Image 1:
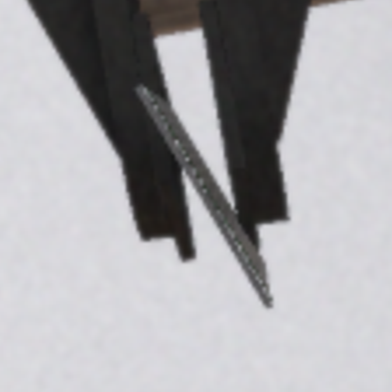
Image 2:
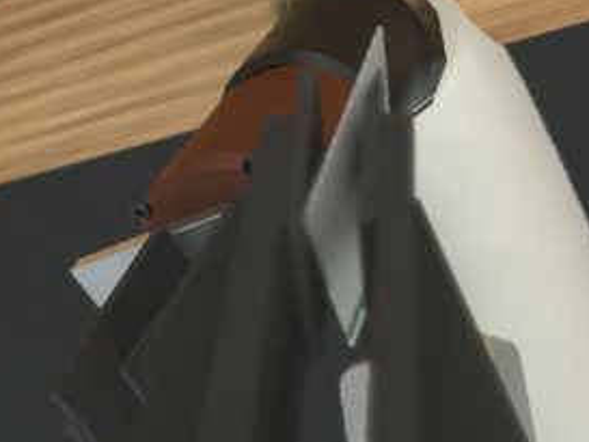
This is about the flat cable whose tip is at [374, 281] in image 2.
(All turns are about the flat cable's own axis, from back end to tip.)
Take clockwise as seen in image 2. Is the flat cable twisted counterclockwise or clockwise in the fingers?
Clockwise
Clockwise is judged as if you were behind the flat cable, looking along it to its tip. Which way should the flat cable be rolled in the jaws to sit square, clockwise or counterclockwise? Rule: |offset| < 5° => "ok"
Counterclockwise
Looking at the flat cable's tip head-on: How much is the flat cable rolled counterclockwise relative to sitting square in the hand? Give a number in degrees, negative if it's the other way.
19
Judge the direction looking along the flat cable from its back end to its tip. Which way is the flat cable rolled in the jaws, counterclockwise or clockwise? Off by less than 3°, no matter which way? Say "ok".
Clockwise
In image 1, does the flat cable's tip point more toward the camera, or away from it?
Toward
